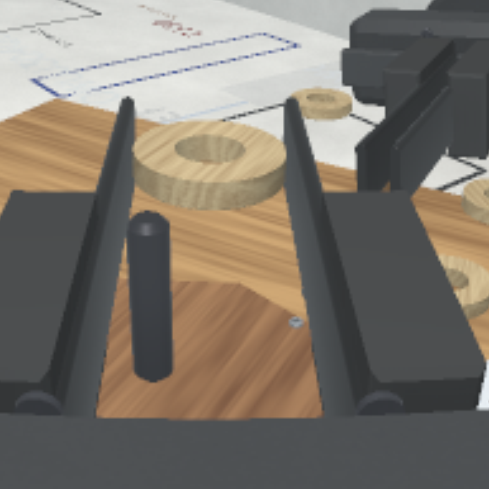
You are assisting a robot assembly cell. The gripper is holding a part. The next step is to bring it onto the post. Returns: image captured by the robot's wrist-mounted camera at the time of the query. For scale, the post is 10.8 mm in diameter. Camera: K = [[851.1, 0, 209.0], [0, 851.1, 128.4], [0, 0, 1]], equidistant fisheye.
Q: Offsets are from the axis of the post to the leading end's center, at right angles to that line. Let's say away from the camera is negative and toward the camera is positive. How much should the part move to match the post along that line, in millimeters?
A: -20 mm

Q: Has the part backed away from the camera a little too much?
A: No

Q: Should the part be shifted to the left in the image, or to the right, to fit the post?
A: It should be shifted to the left.

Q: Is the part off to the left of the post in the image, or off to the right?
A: It's off to the right.

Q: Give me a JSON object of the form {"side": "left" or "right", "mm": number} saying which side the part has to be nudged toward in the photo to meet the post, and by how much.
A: {"side": "left", "mm": 14}
